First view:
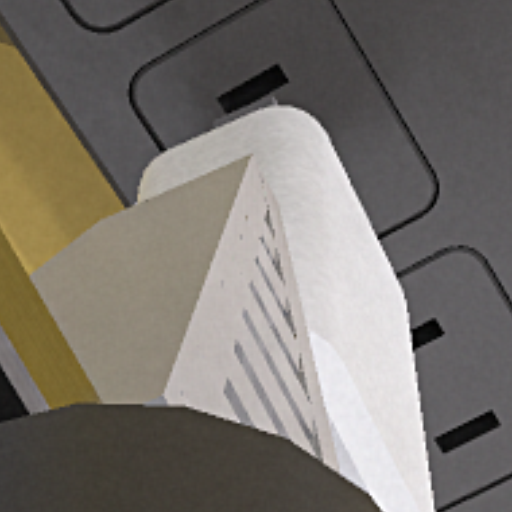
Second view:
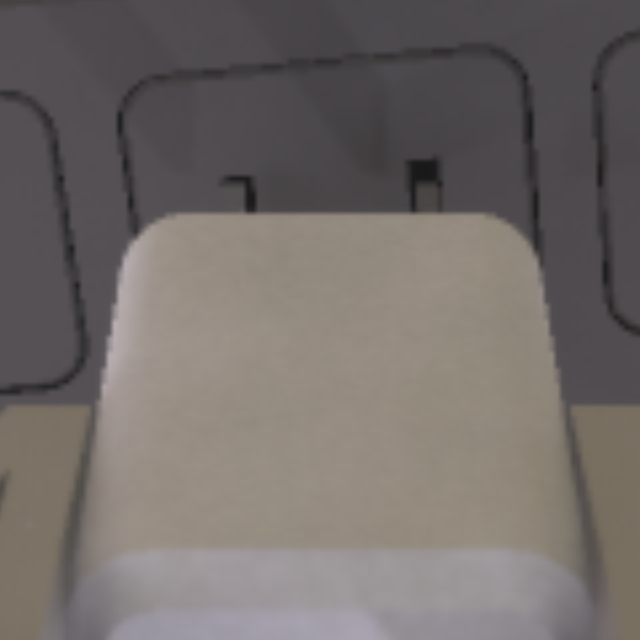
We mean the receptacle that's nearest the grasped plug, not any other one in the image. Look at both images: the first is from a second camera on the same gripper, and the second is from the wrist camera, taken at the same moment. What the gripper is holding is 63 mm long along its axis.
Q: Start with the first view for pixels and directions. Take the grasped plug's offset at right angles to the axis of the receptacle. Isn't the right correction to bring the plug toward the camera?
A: Yes

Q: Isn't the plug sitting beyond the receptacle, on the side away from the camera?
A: Yes

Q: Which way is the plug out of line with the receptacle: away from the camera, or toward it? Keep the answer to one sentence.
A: It is out of line away from the camera.

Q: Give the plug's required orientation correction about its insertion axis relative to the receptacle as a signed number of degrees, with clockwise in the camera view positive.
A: -6°

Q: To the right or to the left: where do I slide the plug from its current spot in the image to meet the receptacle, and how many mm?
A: To the right, 1 mm
